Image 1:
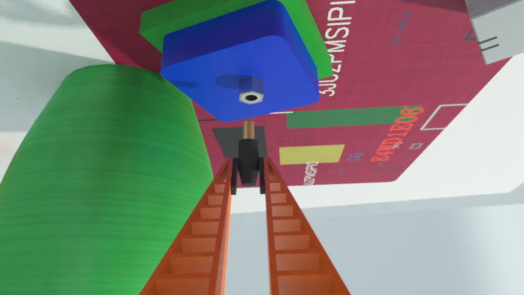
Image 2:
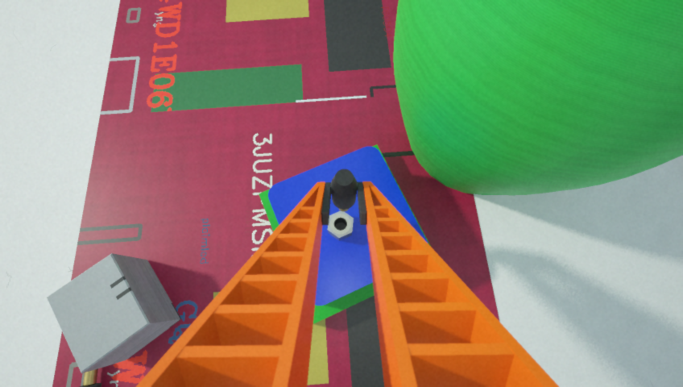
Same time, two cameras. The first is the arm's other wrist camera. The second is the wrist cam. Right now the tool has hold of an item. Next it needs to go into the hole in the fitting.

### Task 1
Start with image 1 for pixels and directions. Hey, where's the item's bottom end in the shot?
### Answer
[248, 121]
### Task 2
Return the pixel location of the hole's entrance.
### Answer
[251, 97]
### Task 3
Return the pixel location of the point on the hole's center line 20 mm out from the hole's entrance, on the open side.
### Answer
[251, 135]
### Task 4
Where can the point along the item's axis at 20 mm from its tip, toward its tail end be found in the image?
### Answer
[248, 159]
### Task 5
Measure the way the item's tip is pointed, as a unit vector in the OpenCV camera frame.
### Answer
[-0.02, -0.95, 0.32]
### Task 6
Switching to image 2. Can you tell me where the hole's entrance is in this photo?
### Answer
[340, 223]
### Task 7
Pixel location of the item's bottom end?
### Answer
[343, 206]
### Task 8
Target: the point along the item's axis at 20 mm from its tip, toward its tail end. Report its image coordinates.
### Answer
[344, 190]
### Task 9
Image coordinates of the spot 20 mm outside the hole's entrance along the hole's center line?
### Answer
[339, 213]
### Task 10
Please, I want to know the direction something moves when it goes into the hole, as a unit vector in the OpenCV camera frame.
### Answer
[0.01, 0.30, 0.95]
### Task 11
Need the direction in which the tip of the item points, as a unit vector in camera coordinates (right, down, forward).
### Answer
[0.00, 0.36, 0.93]
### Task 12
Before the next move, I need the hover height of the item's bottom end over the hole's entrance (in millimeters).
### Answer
9.8
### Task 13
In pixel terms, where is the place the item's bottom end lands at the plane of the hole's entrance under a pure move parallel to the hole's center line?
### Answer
[343, 211]
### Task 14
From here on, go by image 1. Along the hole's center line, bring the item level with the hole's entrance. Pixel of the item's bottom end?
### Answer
[248, 103]
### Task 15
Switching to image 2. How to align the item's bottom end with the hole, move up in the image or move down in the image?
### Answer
Down
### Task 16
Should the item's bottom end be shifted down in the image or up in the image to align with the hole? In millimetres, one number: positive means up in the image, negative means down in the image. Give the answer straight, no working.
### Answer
-5.8
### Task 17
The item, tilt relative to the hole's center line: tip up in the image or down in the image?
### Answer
Down
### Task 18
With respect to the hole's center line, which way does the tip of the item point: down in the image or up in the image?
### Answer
Down
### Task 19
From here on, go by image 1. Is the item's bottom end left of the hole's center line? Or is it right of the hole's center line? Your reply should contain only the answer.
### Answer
Left
